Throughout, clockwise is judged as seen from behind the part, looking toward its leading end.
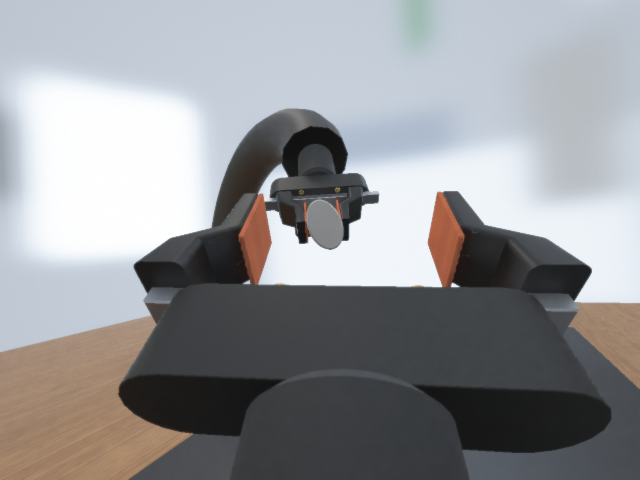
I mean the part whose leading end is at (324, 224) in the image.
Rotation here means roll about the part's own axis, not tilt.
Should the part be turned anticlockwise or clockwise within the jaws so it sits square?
Anticlockwise
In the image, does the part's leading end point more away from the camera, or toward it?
Toward
